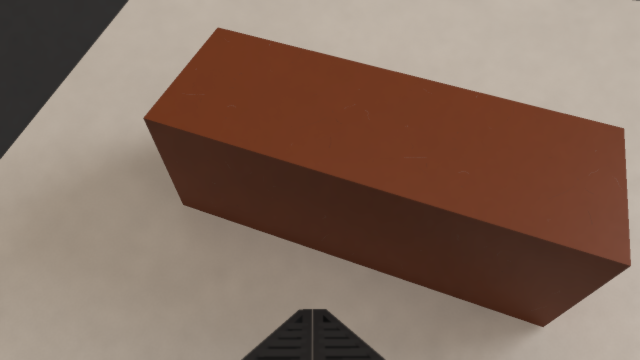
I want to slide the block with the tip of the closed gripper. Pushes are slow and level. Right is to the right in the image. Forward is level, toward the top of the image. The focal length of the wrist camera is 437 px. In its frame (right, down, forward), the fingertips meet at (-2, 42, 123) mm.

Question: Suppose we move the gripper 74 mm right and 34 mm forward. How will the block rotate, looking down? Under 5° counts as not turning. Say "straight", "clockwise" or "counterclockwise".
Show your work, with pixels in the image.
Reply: The push goes from (312, 327) to (537, 222).
In the image, it goes mostly right.
The center of mass is at (374, 171). Projected to the push's height, it's at (377, 156).
The push's line passes below the center of mass.
Pushing right, below the center of mass, turns it counterclockwise.
Answer: counterclockwise
